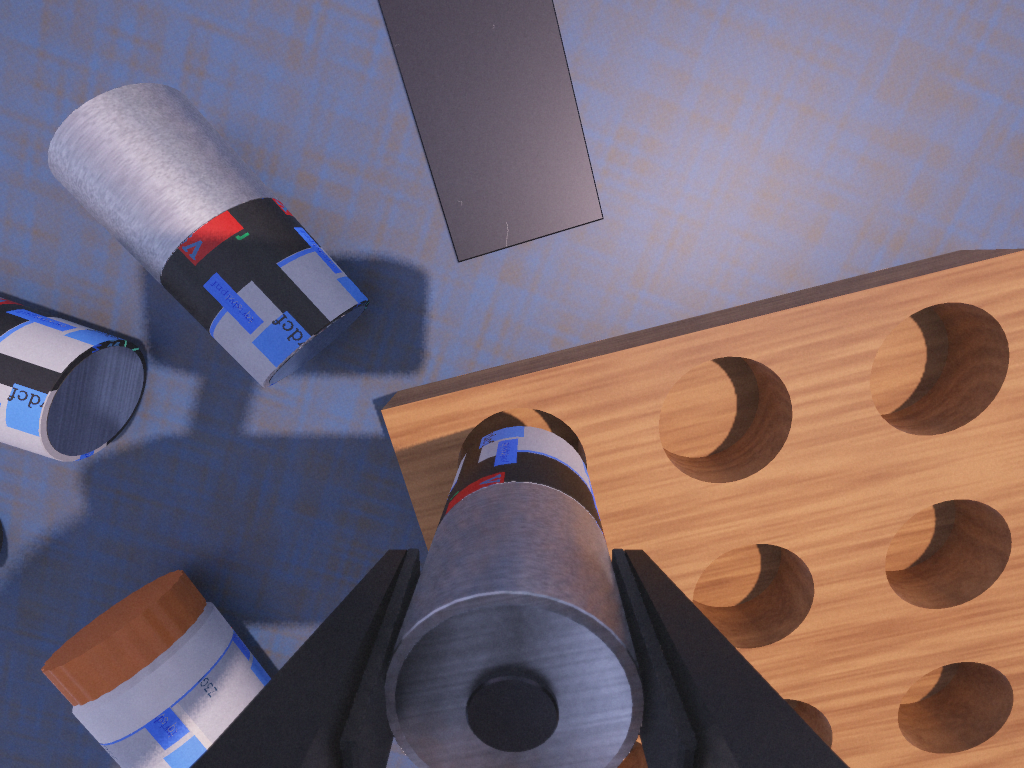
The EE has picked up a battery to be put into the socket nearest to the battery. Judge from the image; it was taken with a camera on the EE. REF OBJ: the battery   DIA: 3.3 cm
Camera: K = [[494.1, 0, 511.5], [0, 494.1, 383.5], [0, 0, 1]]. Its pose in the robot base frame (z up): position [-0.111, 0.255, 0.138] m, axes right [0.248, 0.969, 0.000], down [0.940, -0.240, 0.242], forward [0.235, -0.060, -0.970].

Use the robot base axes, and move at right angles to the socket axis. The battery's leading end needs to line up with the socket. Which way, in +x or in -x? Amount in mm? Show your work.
Move right ≈ 0.2 mm, along [0.20, 0.98, 0.00]
Move away from the camera ≈ -1.4 mm, along [0.98, -0.20, 0.00]
x: 0.2 × 0.2 + -1.4 × 0.98 = -1.3 mm
Answer: 1.3 mm -x
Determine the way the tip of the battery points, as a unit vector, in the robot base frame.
[0.01, 0.04, -1.00]
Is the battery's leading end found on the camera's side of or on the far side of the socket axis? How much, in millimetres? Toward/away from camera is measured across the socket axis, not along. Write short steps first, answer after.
Tip at [522, 489], socket at [522, 470]
Gap along the axis ≈ 8.3 mm
Pushed straight in, it lands at [521, 475]
Its miss has a component of 5.1 px away from the camera
Scale that way ≈ 3.55 px/mm
Offset = 5.1 / 3.55 = 1.4 mm
Answer: 1.4 mm to the far side
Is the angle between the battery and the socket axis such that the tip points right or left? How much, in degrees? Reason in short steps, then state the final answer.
Tip at [522, 489]
50 mm back along its center line: [515, 641]
If it were straight, that would be at [529, 642]
The difference has a component of 13.8 px left
At about 6.82 px/mm, that's 13.8 / 6.82 = 2.0 mm
Its tail end leans asin(2.0 / 50) = 2° that way, so its tip points right
Answer: 2 deg right
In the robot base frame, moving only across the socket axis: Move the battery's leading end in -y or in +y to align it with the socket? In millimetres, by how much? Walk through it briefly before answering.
Move right ≈ 0.2 mm, along [0.20, 0.98, 0.00]
Move away from the camera ≈ -1.4 mm, along [0.98, -0.20, 0.00]
y: 0.2 × 0.98 + -1.4 × -0.2 = 0.5 mm
Answer: 0.5 mm +y
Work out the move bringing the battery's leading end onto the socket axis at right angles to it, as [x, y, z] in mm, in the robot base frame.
[-1.4, 0.5, 0.0]
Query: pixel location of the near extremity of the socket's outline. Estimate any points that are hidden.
[519, 408]
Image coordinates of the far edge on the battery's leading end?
[525, 549]
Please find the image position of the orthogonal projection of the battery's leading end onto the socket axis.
[522, 484]
